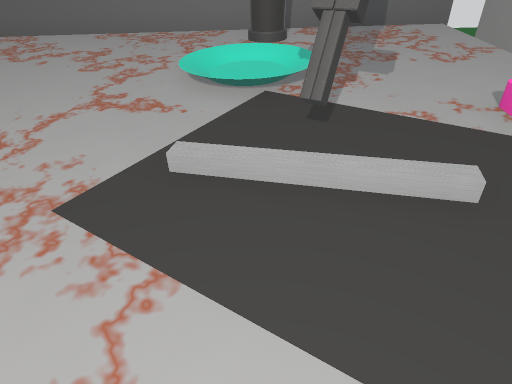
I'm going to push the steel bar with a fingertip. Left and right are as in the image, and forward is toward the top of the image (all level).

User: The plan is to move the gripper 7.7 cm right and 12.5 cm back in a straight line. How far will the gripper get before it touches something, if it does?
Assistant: All the way
